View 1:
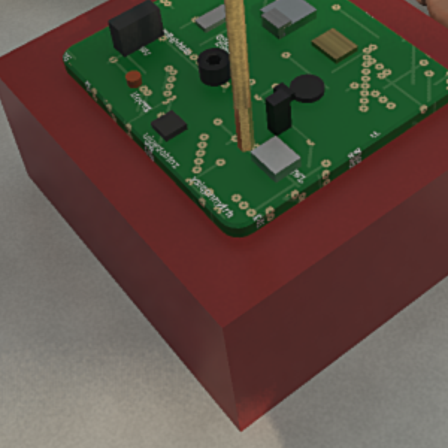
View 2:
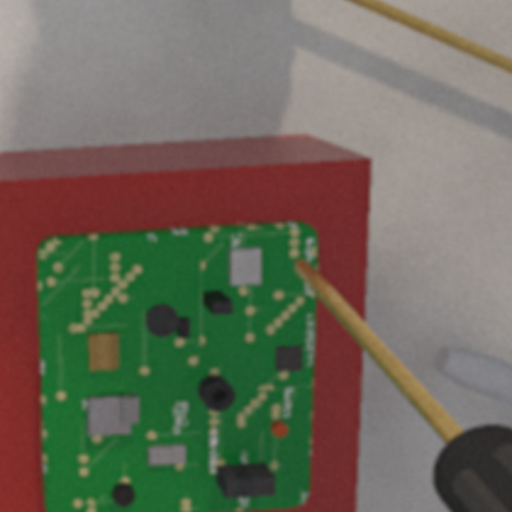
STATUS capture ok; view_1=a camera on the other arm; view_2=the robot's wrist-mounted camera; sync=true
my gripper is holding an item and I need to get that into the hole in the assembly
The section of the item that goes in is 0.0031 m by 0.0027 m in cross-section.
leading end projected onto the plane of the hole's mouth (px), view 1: [249, 175]
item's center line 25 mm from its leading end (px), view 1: [236, 33]
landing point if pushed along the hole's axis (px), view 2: [287, 255]

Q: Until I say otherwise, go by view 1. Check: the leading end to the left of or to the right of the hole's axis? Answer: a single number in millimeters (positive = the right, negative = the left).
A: 4

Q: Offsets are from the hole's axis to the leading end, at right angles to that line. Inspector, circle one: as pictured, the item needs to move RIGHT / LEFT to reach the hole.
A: Left
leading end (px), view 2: [301, 265]
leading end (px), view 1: [246, 146]

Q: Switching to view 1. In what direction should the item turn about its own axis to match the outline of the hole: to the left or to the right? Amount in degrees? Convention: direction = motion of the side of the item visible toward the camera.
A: Can't tell exactly from this view: somewhere between 9° left and 26° right. A closer look or another angle would help.
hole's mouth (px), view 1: [213, 58]
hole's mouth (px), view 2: [219, 396]

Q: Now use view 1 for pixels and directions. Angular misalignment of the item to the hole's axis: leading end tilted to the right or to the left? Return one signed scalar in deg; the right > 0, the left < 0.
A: -1

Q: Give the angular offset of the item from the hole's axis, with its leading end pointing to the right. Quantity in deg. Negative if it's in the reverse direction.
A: -1
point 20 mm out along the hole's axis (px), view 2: [247, 432]
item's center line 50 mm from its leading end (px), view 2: [388, 362]
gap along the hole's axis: 8 mm

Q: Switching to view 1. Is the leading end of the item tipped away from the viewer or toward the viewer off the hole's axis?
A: toward

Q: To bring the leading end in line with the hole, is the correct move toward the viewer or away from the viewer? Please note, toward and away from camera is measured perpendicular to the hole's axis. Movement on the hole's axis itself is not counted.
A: away

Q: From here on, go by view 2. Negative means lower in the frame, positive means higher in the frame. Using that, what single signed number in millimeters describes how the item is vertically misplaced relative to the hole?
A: +31 mm

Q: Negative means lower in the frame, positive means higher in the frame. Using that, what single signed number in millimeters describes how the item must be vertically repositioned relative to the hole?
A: -31 mm
